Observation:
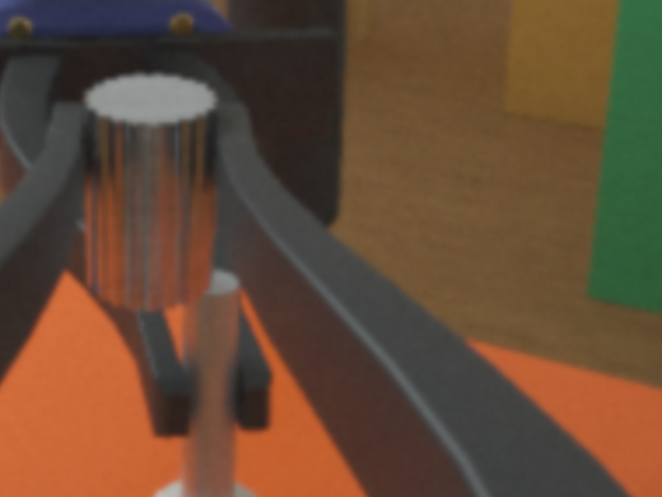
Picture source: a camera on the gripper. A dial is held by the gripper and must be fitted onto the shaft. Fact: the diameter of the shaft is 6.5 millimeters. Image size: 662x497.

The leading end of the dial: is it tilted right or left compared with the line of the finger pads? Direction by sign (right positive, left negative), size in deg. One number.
0
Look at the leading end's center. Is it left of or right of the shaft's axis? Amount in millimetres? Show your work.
Leading end at [150, 277], shaft at [210, 282]
Gap along the axis ≈ 1.0 mm
Pushed straight on, it lands at [150, 285]
Its miss has a component of 60.3 px left
Scale that way ≈ 8.76 px/mm
Offset = 60.3 / 8.76 = 6.9 mm
=> 6.9 mm left
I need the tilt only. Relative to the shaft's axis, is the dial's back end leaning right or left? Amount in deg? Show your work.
Leading end at [150, 277]
20 mm back along its center line: [150, 114]
If it were straight, that would be at [151, 107]
The difference has a component of 0.4 px right
At about 9.11 px/mm, that's 0.4 / 9.11 = 0.0 mm
Its back end leans asin(0.0 / 20) = 0° that way
=> 0 degrees
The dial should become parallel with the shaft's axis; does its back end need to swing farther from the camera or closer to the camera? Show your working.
Leading end at [150, 277]
20 mm back along its center line: [150, 114]
If it were straight, that would be at [151, 107]
The difference has a component of 5.8 px closer to the camera
At about 2.55 px/mm, that's 5.8 / 2.55 = 2.3 mm
Its back end leans asin(2.3 / 20) = 7° that way, so its leading end points farther from the camera
=> farther
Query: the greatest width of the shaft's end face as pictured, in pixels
56
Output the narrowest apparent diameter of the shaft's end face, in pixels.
23
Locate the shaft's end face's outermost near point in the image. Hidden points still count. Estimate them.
[211, 294]
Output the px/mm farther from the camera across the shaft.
3.7
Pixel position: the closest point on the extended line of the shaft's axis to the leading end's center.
[210, 274]
